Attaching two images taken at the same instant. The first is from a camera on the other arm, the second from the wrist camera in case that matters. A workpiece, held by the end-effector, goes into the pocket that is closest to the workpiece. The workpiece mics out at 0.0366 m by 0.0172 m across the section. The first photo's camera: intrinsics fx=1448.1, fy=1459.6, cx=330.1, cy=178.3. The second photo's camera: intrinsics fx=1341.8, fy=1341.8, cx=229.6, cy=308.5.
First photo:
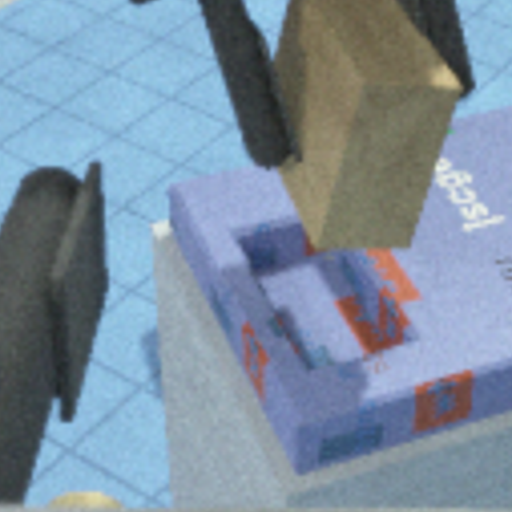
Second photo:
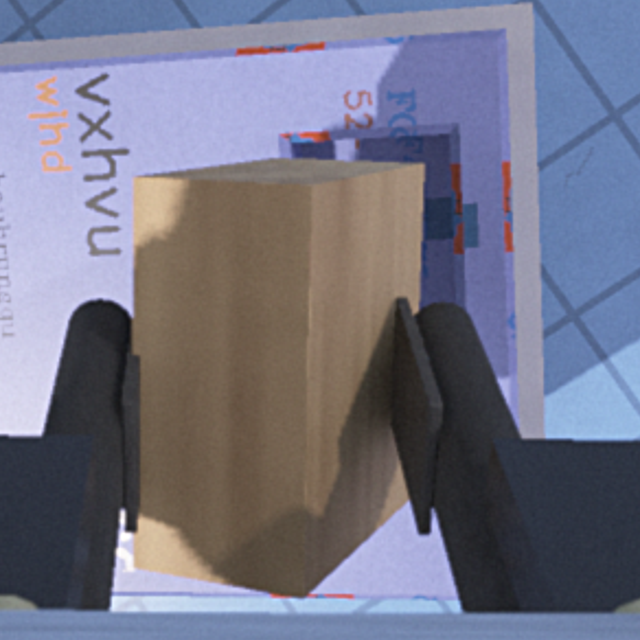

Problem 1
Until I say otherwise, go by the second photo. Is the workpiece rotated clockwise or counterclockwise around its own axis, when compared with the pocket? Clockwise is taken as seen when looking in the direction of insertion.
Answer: Clockwise
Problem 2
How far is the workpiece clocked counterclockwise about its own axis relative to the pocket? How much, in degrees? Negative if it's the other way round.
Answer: -4
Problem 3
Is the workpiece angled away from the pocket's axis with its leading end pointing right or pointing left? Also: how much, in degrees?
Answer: Right, 13°
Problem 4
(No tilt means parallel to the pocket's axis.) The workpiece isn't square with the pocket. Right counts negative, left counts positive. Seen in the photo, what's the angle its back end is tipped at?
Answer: 13°
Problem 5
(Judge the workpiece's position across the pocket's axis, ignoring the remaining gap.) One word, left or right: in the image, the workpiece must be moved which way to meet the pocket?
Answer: right
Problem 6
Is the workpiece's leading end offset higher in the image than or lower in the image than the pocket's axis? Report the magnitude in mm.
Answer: 0 mm
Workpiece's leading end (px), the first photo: (329, 187)
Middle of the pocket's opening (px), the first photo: (320, 282)
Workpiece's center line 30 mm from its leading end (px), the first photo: (371, 39)
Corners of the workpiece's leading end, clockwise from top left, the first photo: (256, 129), (341, 132), (409, 250), (315, 250)
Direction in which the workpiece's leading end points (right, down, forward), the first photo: [-0.23, 0.82, 0.52]
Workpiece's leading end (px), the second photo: (342, 327)
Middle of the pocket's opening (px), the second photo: (375, 295)
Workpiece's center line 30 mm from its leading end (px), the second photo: (228, 382)
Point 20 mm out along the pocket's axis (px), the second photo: (358, 324)
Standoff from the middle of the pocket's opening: 22 mm
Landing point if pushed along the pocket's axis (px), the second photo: (363, 296)
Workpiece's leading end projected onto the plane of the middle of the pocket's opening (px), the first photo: (328, 280)
